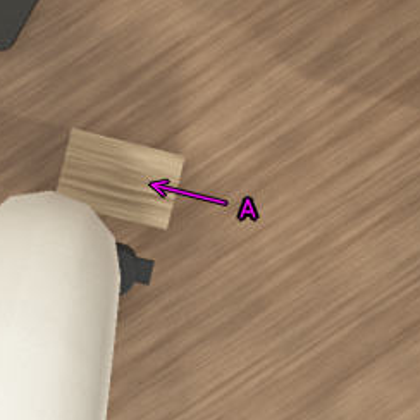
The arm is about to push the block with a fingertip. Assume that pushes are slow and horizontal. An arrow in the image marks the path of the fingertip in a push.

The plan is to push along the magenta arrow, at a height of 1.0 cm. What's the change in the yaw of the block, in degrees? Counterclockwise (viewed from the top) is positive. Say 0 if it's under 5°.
0
